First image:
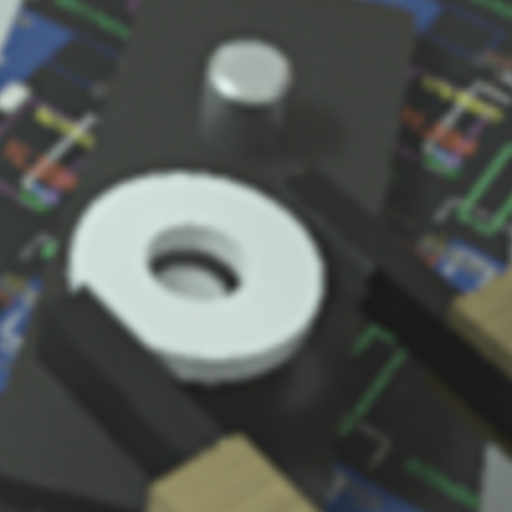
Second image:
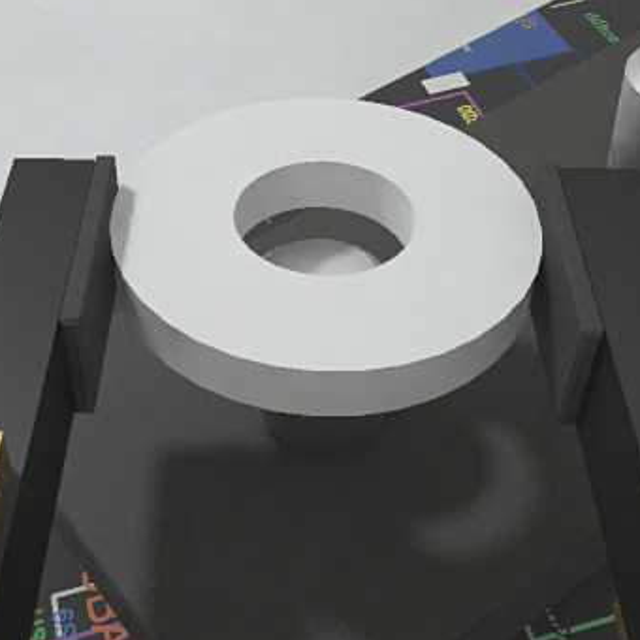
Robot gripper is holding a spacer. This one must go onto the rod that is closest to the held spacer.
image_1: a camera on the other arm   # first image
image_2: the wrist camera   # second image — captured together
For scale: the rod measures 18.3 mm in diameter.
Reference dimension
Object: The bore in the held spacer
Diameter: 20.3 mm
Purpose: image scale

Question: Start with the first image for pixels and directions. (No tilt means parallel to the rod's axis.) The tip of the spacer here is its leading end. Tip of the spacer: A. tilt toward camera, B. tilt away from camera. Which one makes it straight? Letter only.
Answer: B
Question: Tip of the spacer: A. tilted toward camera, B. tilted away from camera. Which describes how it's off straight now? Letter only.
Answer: A
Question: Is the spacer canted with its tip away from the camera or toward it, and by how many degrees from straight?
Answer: Tip toward the camera, 5°
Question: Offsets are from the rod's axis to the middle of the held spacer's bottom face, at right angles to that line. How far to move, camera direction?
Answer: 1 mm toward the camera.
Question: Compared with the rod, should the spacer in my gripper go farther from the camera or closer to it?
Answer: It should go closer to the camera.
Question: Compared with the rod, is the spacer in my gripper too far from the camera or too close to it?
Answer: It's too far from the camera.
